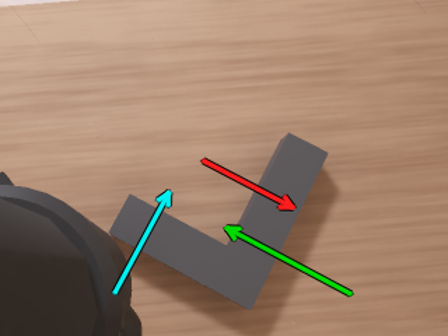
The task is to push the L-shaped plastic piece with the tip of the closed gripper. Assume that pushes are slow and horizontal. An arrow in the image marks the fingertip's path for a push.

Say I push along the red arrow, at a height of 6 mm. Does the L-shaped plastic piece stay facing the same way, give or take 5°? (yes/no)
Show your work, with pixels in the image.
The push goes from (203, 160) to (292, 207).
In the image, it goes mostly right.
The center of mass is at (228, 228).
The push's line passes above the center of mass.
Pushing right, above the center of mass, turns it clockwise.
Answer: no
